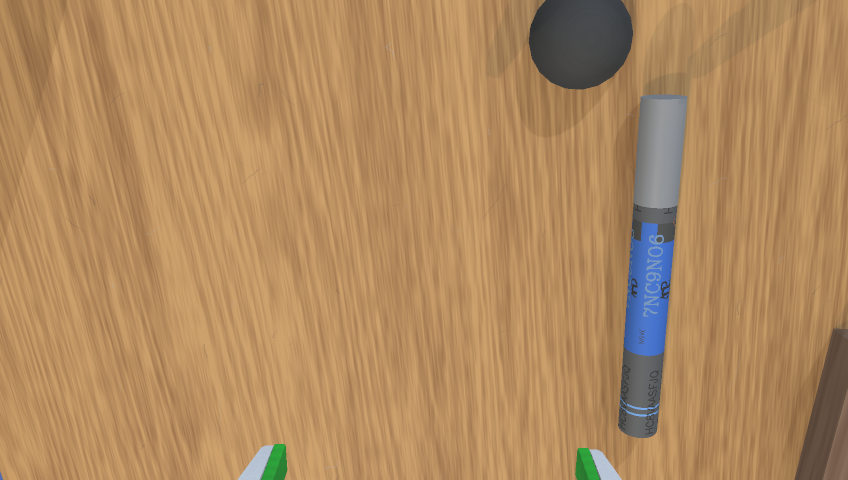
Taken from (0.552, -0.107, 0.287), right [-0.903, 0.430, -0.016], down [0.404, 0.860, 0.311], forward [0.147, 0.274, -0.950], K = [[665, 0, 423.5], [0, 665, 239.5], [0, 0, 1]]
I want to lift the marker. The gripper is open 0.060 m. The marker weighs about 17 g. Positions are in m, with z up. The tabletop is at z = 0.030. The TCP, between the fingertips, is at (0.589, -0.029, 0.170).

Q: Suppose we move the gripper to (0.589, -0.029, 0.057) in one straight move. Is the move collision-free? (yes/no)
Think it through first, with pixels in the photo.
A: Path of the gripper's tip: (431, 458) to (432, 268)
Height above the table: 0.140 m to 0.027 m
Nothing is in the way.
Answer: yes
